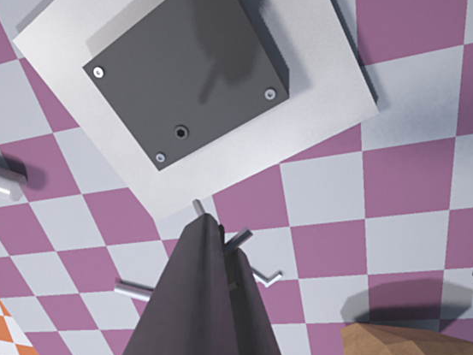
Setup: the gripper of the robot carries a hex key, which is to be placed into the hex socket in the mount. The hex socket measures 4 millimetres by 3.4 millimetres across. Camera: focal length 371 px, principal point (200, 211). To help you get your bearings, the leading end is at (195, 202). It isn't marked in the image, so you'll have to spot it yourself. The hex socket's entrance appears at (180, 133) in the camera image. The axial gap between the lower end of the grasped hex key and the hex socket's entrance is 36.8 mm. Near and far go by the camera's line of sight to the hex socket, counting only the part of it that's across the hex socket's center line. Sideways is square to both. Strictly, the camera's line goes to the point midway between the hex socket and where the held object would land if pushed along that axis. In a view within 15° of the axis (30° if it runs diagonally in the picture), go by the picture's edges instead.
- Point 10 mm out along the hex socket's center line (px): (175, 141)
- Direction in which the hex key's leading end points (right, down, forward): [-0.24, -0.50, 0.83]
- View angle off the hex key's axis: 32.0°

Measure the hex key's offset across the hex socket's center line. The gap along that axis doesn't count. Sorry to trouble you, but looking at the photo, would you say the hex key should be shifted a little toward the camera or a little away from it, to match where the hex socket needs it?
toward

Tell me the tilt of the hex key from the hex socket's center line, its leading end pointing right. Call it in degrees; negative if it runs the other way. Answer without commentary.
-21.1

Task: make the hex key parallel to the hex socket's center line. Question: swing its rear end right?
No

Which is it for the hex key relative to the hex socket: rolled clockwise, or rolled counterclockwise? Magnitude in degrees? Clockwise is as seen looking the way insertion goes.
Hard to tell from this view: somewhere between 10.0° clockwise and 23.0° counterclockwise. I'd look again from closer, or from another side.

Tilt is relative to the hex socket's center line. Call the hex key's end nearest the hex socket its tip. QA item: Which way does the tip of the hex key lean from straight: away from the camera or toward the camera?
The tip leans 12.4° away from the camera.
